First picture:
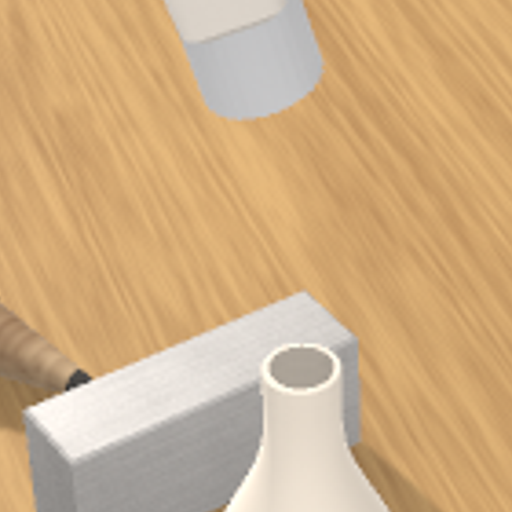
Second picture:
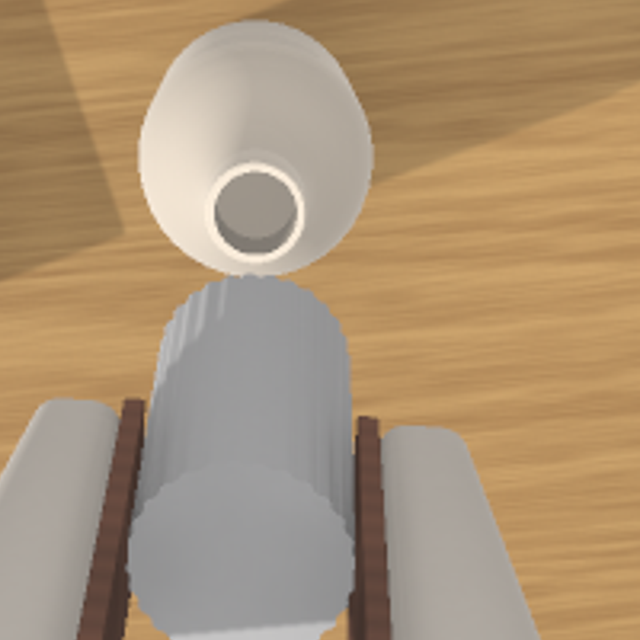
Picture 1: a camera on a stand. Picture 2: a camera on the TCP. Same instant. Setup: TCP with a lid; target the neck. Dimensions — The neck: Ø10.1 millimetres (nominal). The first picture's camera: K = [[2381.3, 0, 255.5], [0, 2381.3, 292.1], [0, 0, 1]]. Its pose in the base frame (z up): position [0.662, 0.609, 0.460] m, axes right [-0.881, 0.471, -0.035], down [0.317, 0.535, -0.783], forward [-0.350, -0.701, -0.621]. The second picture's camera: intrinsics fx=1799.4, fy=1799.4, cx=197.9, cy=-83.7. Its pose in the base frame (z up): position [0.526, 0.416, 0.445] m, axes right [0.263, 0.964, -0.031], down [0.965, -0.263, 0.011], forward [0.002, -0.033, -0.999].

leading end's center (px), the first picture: (263, 80)
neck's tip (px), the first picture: (301, 367)
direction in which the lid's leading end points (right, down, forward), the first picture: [0.29, 0.74, 0.61]
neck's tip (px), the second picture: (255, 213)
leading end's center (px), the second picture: (254, 360)
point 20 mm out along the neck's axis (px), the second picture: (255, 253)
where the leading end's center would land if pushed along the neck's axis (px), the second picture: (254, 247)
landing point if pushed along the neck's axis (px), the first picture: (274, 371)
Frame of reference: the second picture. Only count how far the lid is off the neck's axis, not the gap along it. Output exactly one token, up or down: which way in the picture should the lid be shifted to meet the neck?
up
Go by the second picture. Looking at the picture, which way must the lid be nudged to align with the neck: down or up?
Up
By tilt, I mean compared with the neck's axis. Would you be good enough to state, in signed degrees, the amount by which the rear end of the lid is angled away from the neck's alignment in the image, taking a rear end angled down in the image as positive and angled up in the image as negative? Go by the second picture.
+14.6°
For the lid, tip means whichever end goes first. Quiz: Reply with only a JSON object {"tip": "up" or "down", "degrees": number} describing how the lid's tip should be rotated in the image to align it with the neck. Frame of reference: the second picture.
{"tip": "down", "degrees": 14.6}
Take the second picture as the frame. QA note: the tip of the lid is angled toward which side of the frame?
Right
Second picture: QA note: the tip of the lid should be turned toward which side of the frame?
Left
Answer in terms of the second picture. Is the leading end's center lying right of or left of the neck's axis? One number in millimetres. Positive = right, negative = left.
0
